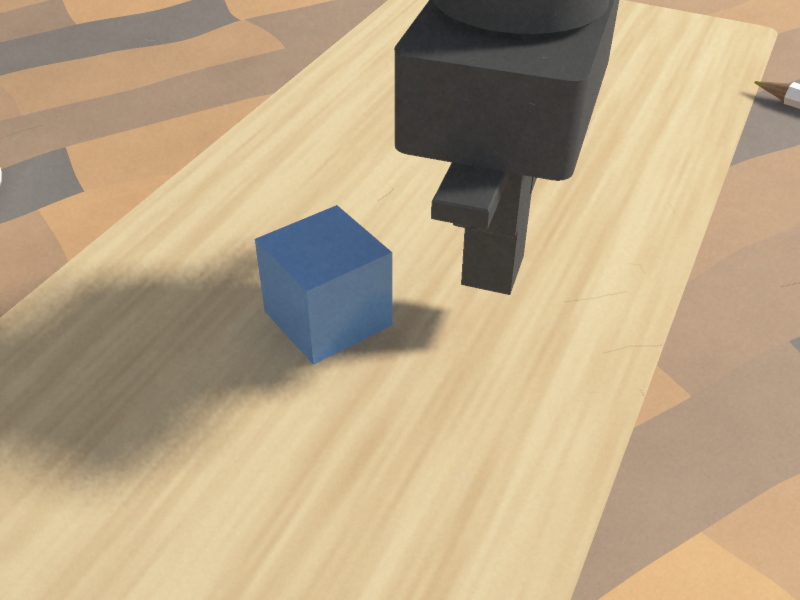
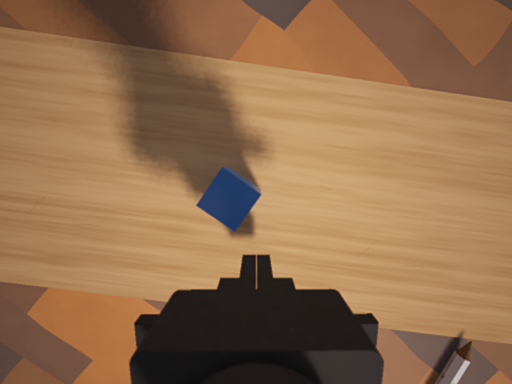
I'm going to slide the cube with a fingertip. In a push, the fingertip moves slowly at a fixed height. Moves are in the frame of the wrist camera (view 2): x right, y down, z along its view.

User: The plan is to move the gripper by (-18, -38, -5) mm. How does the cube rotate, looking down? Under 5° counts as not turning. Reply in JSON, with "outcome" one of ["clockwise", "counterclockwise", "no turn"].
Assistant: {"outcome": "clockwise"}

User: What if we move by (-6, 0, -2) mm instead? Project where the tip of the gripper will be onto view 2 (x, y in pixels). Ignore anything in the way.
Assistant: (247, 265)

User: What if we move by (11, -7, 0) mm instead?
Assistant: (270, 255)

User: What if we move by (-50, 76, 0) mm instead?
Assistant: (190, 363)
